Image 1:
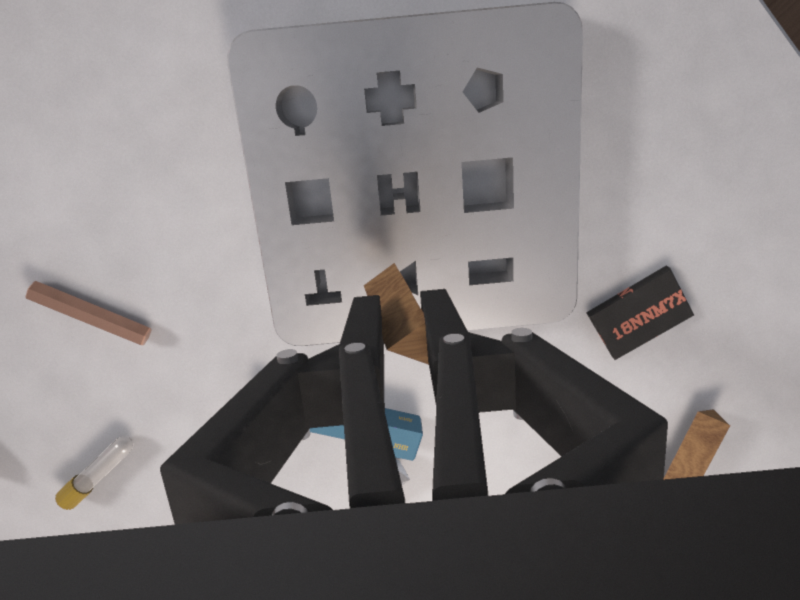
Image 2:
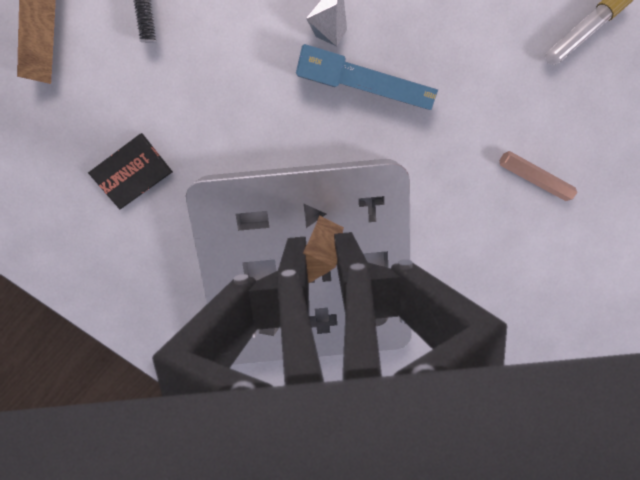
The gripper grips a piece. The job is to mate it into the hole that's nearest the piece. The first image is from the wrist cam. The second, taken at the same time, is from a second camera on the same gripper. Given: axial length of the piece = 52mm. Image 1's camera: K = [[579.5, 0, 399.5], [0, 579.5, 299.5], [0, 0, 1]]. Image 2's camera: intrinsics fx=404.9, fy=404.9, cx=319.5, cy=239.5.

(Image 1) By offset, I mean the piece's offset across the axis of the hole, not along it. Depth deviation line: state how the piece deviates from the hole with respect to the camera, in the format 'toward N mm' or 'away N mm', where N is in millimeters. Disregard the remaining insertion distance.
toward 3.7 mm
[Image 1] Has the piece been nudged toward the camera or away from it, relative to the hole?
Toward it
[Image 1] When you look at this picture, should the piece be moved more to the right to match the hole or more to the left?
right
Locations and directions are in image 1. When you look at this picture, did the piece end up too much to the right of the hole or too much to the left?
left
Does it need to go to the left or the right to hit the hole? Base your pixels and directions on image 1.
right
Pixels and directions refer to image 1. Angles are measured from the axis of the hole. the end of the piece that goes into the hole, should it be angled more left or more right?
right
